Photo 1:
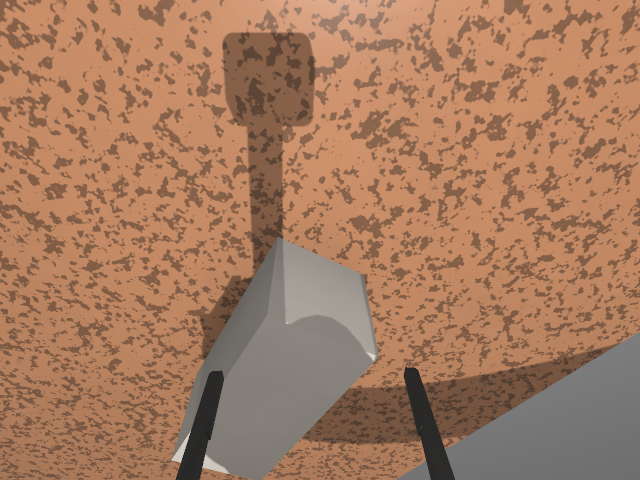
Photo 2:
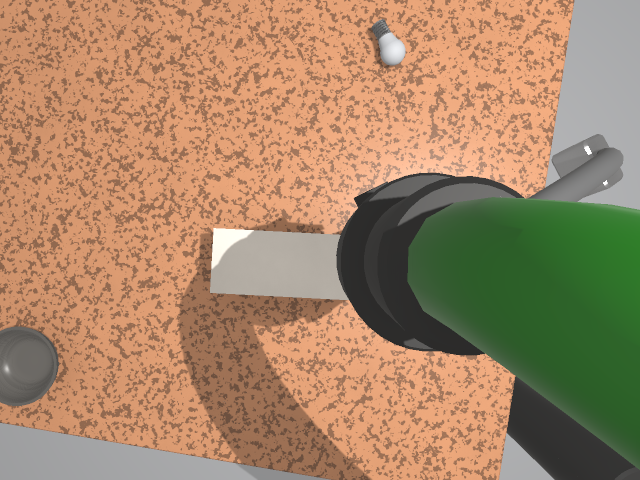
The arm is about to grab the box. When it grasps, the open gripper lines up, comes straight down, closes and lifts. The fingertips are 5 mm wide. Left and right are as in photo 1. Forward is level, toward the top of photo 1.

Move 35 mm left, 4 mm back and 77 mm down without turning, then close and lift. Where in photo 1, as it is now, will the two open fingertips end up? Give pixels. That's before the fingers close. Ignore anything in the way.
(188, 264) and (313, 262)

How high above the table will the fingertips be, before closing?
21 mm

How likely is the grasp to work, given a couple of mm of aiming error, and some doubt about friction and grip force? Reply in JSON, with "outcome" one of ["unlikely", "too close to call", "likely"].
{"outcome": "unlikely"}
